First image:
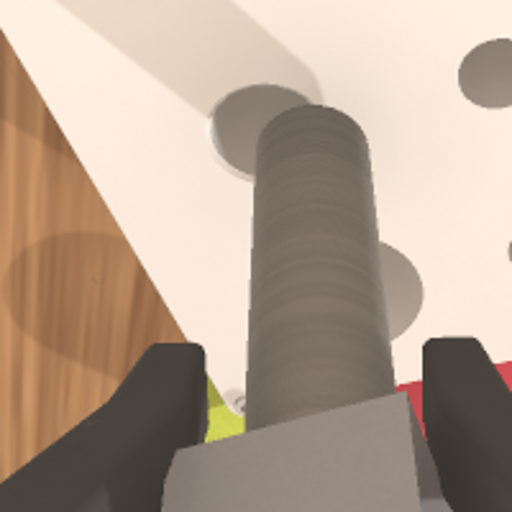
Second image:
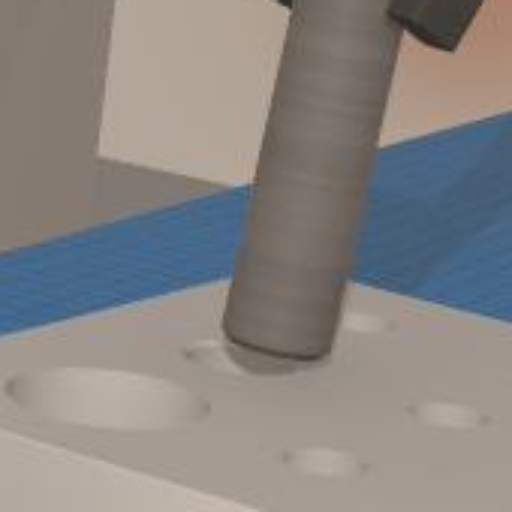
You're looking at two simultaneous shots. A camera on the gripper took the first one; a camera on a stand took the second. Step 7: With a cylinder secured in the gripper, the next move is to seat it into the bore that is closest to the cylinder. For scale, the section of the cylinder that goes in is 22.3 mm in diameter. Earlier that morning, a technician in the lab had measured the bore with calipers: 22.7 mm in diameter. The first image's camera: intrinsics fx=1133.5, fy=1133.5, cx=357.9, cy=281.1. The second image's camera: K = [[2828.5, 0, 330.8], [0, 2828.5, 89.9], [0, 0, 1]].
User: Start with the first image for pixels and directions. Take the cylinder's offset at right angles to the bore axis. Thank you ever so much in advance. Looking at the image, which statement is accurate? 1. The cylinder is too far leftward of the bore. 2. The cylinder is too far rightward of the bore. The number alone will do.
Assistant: 2
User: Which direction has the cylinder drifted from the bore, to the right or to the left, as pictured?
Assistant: It has drifted to the right.
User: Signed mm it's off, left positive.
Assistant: -9.1 mm
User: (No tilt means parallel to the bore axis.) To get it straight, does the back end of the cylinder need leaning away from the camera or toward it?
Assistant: Away from the camera
